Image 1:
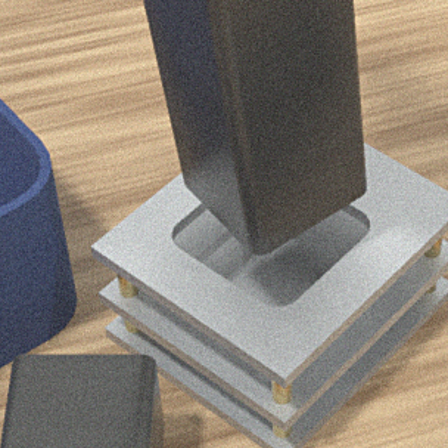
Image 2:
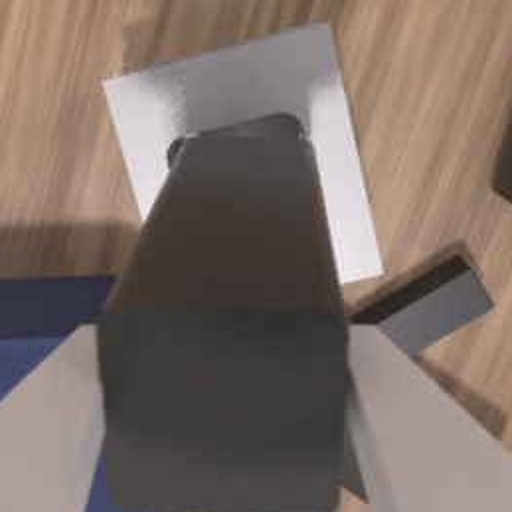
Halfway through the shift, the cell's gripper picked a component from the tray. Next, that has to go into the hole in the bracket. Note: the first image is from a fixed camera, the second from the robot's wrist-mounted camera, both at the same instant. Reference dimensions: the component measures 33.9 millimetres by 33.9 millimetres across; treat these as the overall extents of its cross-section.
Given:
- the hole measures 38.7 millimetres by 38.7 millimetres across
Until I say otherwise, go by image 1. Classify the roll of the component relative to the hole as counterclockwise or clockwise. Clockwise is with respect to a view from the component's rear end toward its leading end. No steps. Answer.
Clockwise

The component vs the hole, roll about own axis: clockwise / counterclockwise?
Clockwise

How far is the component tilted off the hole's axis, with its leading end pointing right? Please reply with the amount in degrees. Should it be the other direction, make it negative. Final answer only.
+5

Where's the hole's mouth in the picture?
(271, 229)

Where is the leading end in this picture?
(274, 184)

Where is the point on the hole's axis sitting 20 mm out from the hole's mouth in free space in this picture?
(270, 172)

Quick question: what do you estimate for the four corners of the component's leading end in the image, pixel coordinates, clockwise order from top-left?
(177, 178), (290, 113), (373, 189), (257, 260)

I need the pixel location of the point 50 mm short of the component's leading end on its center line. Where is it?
(250, 20)

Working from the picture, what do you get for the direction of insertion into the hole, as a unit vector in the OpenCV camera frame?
[-0.01, 0.60, 0.80]

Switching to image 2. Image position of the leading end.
(247, 201)

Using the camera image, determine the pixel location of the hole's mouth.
(246, 191)

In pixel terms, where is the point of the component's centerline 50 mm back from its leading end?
(237, 281)

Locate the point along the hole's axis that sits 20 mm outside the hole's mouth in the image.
(247, 209)

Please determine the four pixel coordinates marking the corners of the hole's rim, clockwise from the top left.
(161, 141), (298, 107), (329, 240), (197, 271)

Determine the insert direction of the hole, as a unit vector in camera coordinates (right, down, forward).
[0.01, -0.26, 0.97]

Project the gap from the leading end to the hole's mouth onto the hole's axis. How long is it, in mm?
15 mm

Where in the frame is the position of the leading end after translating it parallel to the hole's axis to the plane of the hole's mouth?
(246, 188)

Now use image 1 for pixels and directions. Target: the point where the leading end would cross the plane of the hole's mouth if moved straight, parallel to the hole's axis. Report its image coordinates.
(275, 227)

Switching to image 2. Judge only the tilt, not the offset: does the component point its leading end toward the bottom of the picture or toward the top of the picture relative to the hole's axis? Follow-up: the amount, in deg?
Up, 5°

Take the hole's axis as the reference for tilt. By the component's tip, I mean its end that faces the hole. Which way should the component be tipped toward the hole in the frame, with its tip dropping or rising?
dropping
